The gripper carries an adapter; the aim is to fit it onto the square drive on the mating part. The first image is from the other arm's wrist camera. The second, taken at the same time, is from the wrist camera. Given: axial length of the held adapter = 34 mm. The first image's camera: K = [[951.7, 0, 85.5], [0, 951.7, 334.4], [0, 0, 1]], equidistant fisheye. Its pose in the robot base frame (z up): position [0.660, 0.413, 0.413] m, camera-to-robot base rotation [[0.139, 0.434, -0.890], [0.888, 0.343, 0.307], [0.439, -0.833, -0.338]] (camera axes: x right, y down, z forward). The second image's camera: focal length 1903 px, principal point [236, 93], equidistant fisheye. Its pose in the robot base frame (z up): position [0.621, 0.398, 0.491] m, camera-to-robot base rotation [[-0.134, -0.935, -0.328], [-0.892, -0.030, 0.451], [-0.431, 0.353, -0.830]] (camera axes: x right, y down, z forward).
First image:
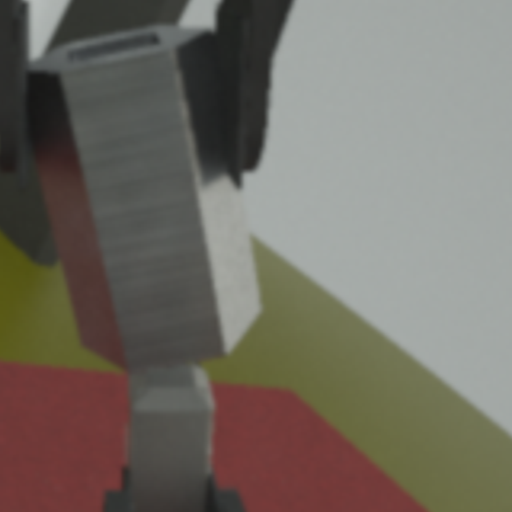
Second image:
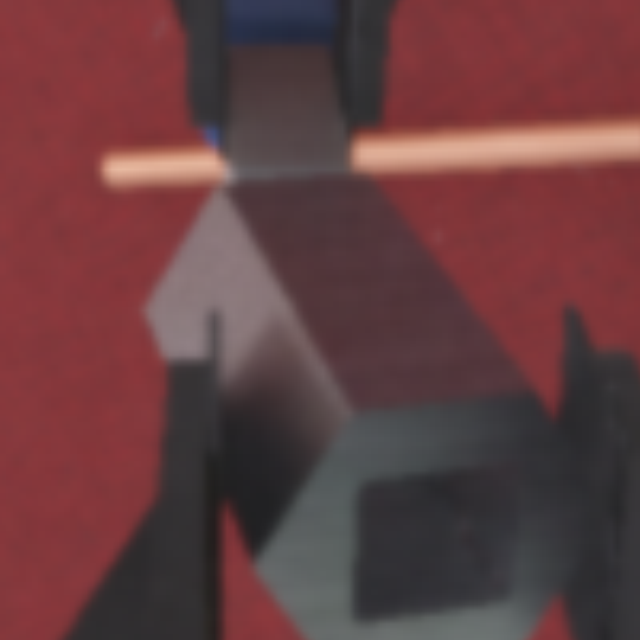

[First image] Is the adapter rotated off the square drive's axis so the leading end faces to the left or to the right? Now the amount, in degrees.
12° right

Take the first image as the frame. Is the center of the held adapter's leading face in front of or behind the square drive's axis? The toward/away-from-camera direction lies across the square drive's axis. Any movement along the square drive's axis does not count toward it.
Behind

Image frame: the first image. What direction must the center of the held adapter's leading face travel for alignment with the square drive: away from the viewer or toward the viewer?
Toward

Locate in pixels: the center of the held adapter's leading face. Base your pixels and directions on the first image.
[171, 330]

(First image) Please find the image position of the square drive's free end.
[170, 375]

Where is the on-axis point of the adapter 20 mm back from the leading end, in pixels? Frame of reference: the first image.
[138, 168]

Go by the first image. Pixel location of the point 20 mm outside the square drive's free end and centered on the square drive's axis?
[177, 212]

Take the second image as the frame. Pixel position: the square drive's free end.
[290, 237]

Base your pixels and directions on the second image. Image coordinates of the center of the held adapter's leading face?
[290, 294]

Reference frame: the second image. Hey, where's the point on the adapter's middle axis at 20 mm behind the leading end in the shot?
[369, 428]

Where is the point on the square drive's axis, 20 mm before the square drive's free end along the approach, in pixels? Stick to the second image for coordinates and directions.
[301, 362]

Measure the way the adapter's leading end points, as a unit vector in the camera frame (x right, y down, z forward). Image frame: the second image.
[-0.22, -0.33, 0.92]

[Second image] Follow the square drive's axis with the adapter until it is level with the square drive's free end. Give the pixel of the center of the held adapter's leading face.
[288, 267]

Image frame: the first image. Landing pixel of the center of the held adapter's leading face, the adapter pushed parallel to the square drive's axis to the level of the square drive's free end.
[169, 365]

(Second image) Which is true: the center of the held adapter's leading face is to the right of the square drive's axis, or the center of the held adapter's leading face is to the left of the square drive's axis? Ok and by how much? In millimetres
0.3 mm left

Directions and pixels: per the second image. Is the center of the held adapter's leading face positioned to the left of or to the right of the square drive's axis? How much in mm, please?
0.3 mm left
